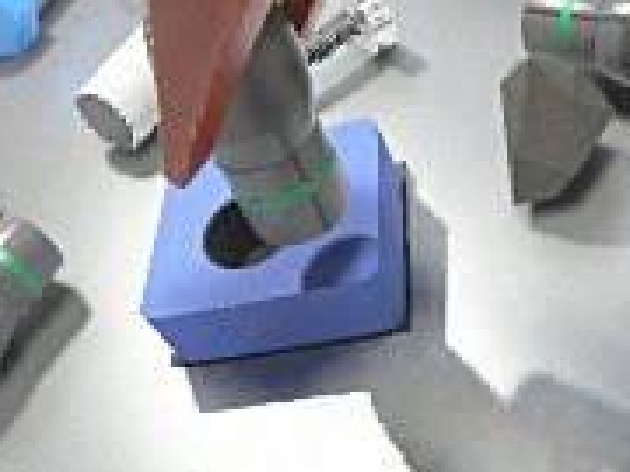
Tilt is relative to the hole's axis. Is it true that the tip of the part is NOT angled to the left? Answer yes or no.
no

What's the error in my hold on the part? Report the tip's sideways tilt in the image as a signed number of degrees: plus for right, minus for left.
-3°

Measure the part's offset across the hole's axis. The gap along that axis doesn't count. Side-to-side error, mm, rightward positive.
9.4 mm

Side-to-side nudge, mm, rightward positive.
-9.4 mm

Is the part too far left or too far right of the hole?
right

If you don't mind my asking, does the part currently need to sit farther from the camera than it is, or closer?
farther

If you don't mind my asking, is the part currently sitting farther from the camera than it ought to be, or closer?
closer
